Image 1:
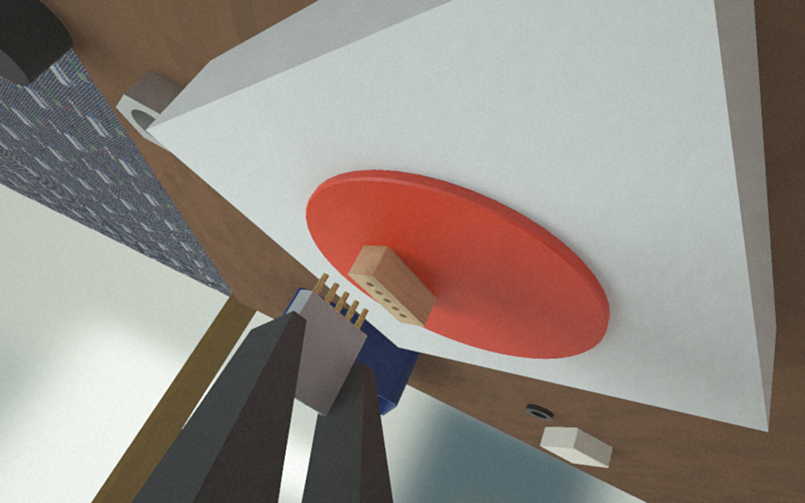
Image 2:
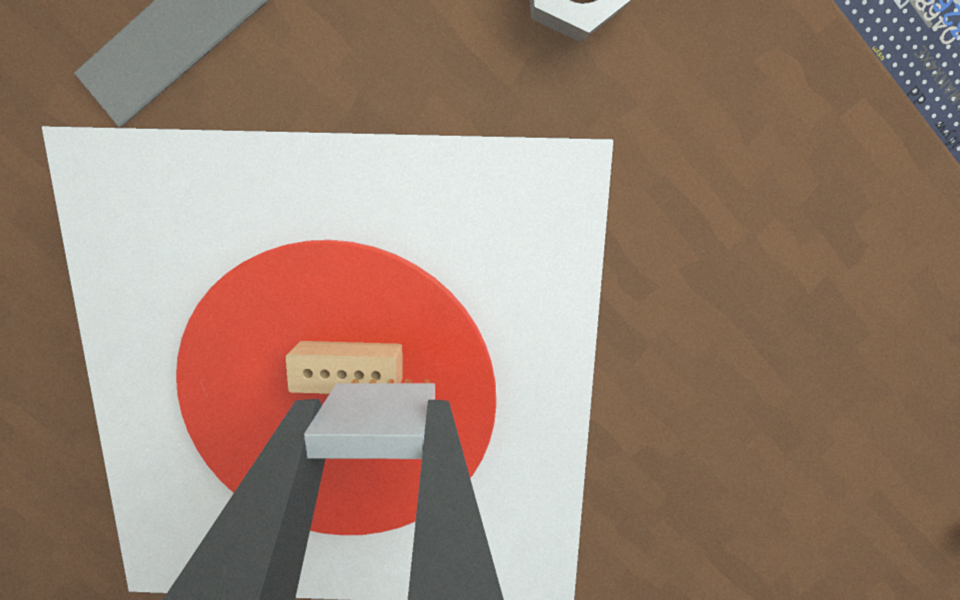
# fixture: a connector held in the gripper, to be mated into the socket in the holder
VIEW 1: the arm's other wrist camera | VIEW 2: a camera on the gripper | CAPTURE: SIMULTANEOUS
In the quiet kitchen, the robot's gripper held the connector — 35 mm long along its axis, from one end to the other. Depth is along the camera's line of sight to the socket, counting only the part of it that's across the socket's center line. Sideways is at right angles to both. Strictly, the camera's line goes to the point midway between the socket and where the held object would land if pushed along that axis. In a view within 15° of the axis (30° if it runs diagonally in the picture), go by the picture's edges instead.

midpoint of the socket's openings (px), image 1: (387, 301)
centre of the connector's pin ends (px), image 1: (347, 292)
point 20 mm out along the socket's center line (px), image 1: (361, 354)
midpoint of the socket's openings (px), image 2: (341, 375)
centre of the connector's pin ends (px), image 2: (391, 381)
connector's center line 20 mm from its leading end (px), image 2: (377, 415)
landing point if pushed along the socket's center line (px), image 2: (395, 372)
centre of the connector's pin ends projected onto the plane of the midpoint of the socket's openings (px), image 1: (356, 274)
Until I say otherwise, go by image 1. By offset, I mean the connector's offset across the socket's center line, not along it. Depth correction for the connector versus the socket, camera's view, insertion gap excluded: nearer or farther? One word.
farther
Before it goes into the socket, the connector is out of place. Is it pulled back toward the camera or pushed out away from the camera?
Pulled back
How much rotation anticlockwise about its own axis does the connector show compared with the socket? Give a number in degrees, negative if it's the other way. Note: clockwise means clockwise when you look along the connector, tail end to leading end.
1.5
